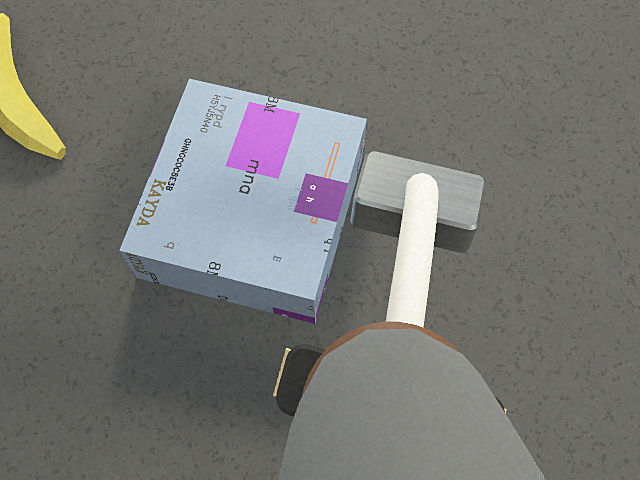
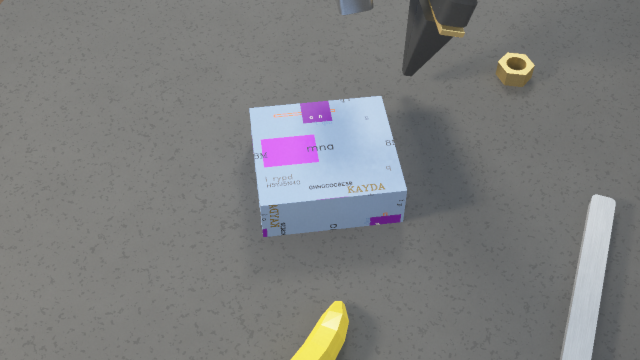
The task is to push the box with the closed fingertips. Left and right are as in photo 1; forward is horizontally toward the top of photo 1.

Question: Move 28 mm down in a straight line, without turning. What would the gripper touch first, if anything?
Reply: The table
